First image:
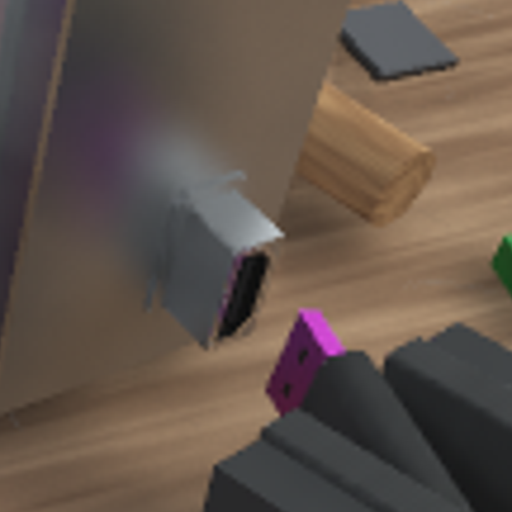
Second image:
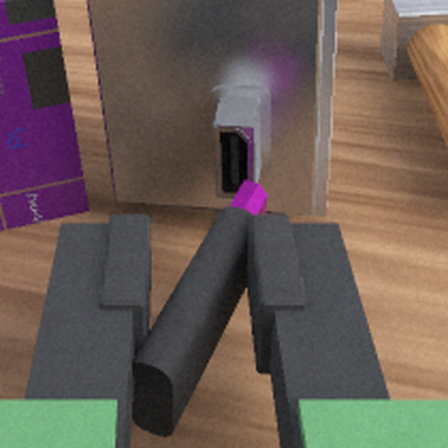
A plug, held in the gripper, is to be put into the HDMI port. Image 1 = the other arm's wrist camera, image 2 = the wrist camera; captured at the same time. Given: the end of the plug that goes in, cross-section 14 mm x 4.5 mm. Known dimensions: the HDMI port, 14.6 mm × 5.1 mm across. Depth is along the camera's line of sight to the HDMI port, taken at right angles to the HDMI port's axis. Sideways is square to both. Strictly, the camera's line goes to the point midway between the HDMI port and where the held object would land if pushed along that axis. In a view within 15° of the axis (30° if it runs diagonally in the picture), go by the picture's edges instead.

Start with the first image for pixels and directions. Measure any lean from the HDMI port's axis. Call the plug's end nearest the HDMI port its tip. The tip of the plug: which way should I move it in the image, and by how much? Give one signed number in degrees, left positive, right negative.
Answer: 9.5°
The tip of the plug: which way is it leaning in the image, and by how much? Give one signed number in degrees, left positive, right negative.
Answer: -9.5°
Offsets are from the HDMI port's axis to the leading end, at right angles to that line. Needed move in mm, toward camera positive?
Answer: 7 mm
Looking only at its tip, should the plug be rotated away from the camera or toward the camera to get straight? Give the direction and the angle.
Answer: Toward the camera, 8.4°
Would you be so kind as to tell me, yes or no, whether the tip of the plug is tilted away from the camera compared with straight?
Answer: Yes
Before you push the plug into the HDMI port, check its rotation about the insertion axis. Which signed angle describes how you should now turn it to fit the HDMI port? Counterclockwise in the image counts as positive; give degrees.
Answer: +3.9°
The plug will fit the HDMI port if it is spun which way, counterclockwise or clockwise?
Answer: counterclockwise
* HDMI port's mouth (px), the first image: (244, 294)
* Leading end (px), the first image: (296, 348)
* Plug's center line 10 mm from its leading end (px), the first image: (329, 401)
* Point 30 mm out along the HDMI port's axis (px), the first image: (393, 445)
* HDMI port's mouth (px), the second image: (234, 163)
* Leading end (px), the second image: (254, 210)
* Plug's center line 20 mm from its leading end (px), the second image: (216, 281)
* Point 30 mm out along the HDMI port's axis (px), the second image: (209, 270)
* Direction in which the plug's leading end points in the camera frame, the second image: [0.40, -0.58, 0.71]
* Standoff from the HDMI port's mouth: 7 mm
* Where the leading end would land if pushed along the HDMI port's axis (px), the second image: (259, 187)
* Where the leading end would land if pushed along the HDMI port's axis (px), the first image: (262, 314)
